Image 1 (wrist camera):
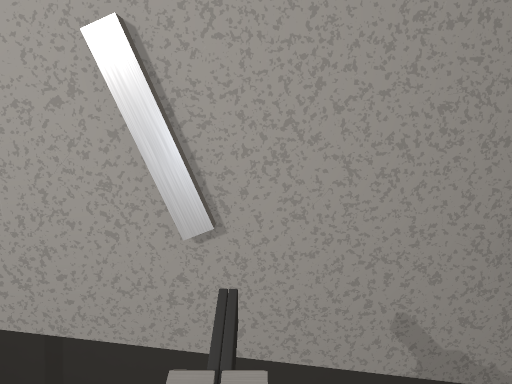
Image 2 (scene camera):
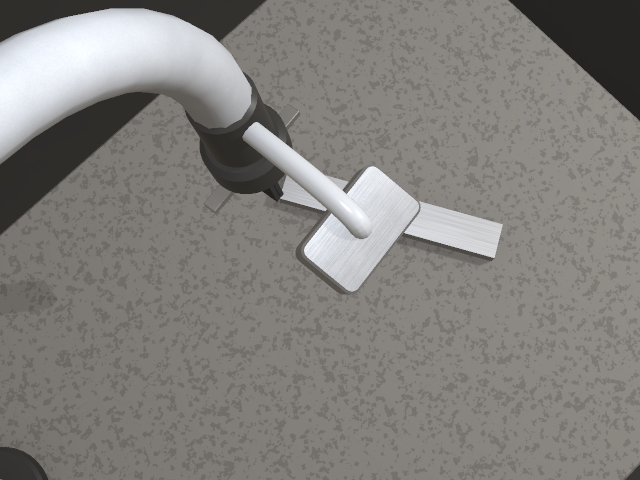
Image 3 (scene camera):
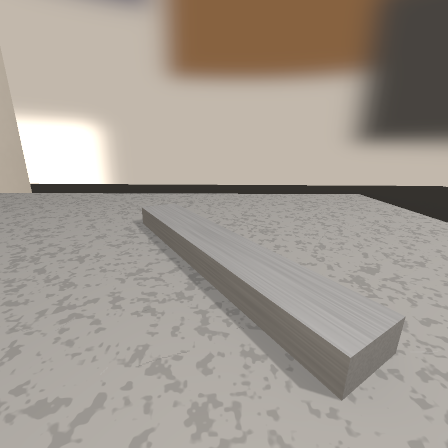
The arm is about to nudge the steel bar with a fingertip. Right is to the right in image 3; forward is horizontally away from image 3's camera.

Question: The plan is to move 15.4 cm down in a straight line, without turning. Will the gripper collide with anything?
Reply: No
